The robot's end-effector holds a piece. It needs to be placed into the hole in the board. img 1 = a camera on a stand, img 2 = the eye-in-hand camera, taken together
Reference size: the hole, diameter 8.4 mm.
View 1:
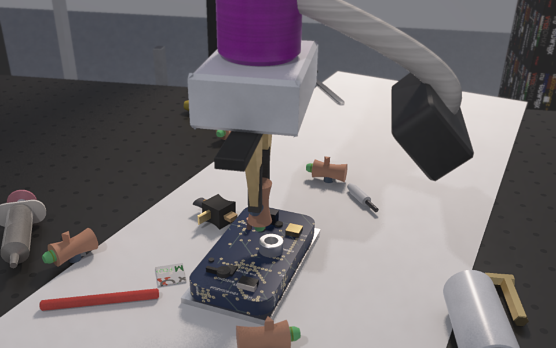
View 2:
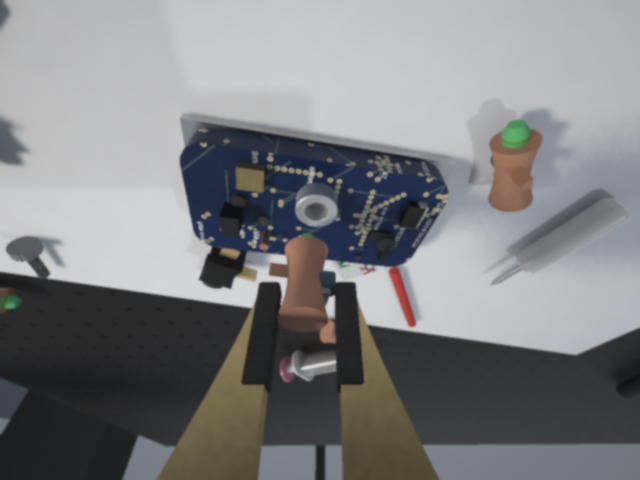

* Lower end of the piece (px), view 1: (259, 229)
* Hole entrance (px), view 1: (271, 240)
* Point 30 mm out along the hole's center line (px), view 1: (271, 196)
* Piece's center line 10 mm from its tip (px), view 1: (259, 215)
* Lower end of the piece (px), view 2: (307, 237)
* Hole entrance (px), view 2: (316, 212)
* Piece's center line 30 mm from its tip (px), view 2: (302, 315)
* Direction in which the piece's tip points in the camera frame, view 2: [0.00, -0.73, 0.69]
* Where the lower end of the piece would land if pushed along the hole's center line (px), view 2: (307, 228)
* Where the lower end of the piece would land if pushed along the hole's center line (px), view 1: (259, 235)
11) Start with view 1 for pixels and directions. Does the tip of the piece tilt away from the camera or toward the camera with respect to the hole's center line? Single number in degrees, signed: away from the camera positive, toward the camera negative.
0
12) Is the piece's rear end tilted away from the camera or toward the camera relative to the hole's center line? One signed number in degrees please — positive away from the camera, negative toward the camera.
0
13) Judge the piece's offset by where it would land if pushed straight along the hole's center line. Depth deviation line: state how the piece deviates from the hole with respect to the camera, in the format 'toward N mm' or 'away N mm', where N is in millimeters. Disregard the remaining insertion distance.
away 4.8 mm
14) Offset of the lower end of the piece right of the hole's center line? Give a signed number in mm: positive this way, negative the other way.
-7.1
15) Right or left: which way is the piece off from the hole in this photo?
It's off to the left.
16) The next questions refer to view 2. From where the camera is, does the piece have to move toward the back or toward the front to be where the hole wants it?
front
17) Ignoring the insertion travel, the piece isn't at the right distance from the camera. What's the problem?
It's too far from the camera.
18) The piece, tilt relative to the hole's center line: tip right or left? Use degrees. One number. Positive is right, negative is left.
0
